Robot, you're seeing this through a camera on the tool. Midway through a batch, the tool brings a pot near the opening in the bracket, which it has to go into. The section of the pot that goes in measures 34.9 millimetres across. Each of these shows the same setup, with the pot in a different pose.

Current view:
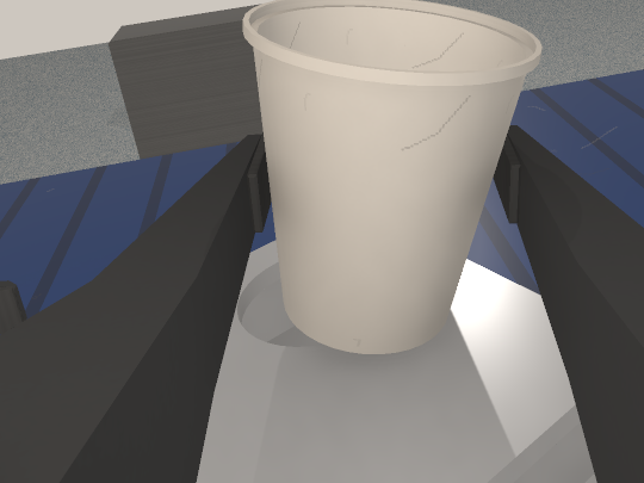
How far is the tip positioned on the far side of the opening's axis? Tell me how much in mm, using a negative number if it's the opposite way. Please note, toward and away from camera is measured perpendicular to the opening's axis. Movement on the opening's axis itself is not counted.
-11.8

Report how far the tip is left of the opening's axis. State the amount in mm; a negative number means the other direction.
-10.0

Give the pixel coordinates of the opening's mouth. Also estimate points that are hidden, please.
(318, 292)

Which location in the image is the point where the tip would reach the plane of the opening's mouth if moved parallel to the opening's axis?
(369, 314)

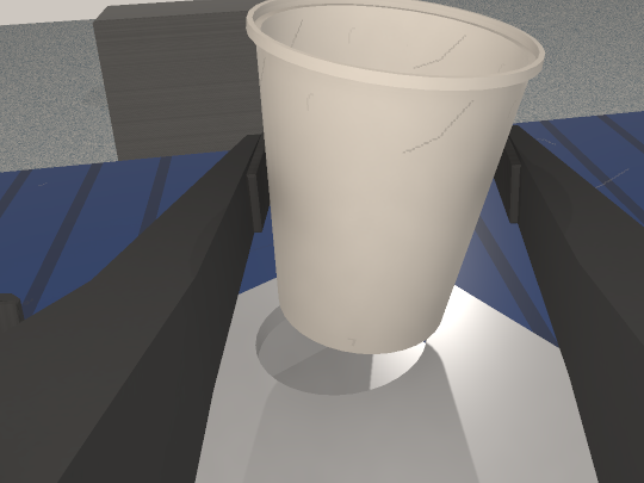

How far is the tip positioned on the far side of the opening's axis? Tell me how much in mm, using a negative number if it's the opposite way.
-1.2

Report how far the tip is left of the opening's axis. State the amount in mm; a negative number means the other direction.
-4.7

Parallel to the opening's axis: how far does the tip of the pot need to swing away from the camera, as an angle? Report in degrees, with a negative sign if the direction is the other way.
-1

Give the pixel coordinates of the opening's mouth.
(341, 333)

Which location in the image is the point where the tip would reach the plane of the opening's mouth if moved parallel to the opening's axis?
(363, 335)

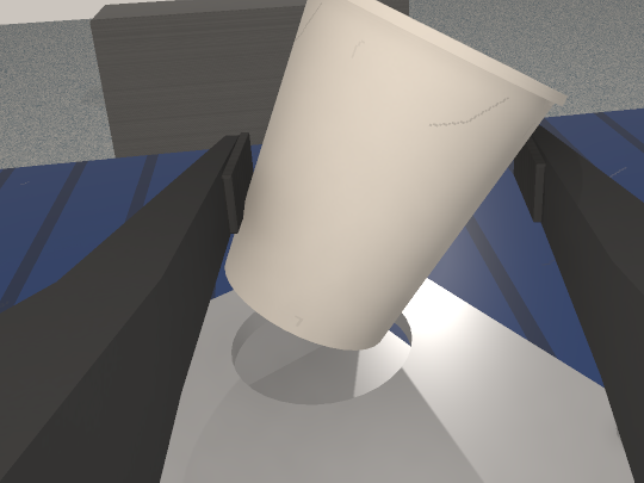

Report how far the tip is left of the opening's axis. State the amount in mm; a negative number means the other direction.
2.6

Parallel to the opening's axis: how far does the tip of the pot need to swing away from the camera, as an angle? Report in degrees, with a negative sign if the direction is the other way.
8

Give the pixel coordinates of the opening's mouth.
(322, 339)

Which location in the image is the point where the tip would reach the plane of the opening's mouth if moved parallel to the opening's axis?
(309, 339)

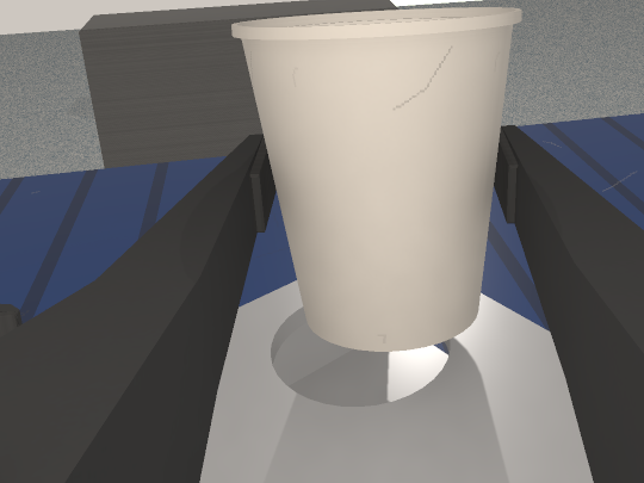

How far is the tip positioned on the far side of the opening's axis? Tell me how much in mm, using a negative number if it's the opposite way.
-0.3

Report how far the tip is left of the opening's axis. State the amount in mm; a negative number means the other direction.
-6.8

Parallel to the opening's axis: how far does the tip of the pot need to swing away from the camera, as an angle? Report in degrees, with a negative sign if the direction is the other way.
10

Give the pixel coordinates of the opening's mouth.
(360, 341)

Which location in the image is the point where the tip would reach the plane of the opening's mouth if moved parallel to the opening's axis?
(393, 341)

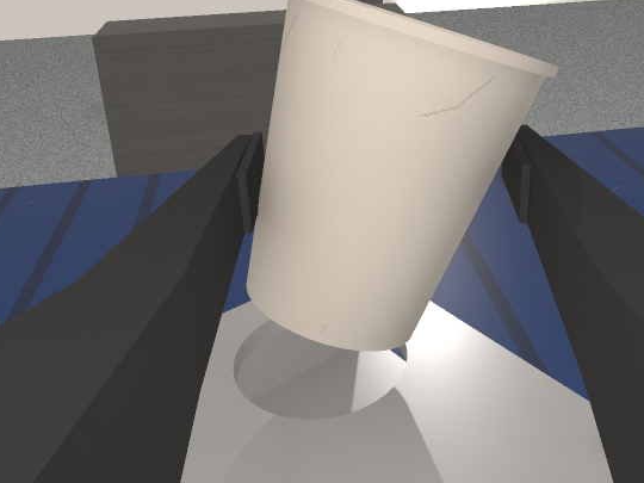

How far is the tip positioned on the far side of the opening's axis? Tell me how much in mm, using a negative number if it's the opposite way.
-4.3

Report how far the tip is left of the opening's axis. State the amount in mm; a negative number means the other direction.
-2.9

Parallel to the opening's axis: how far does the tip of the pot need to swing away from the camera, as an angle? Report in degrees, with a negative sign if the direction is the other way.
9

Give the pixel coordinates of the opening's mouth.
(321, 355)

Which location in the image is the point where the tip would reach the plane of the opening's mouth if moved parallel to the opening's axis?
(335, 367)

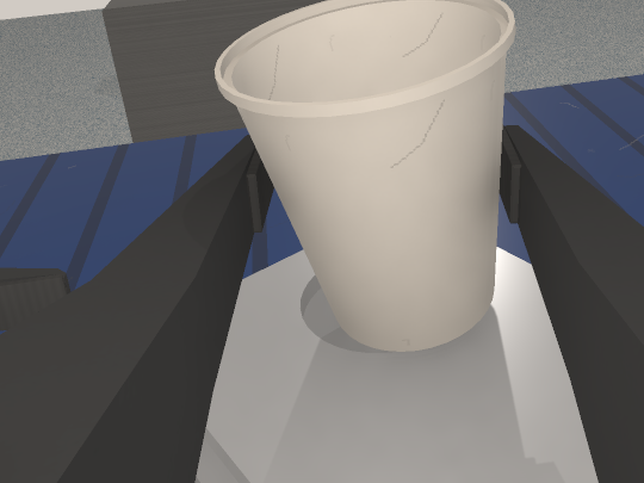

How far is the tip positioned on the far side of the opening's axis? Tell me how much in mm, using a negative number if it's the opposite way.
-2.8

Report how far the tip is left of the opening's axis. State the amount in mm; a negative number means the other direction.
-6.3

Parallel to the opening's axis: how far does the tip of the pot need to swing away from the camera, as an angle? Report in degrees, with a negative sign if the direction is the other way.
-4

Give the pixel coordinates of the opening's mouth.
(384, 294)

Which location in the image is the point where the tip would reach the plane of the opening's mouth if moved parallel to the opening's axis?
(413, 300)

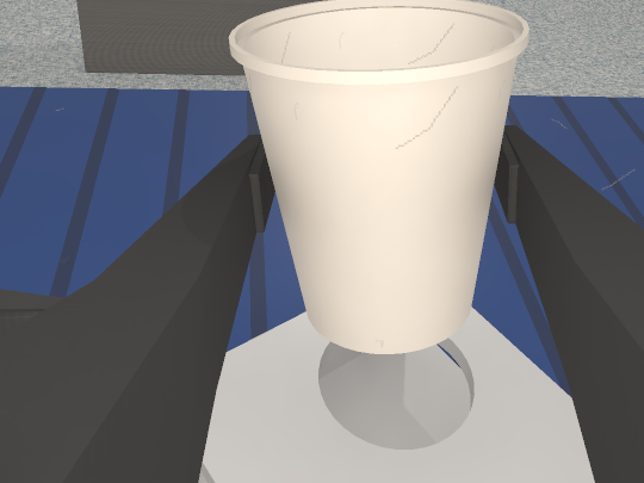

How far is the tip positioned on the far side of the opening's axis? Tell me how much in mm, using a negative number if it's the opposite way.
-3.3

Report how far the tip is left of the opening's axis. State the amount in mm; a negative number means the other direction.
5.0

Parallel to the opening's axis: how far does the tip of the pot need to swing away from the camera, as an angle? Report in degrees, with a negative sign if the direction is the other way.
10

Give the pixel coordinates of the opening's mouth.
(396, 376)

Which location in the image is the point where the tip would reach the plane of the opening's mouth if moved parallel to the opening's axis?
(373, 383)
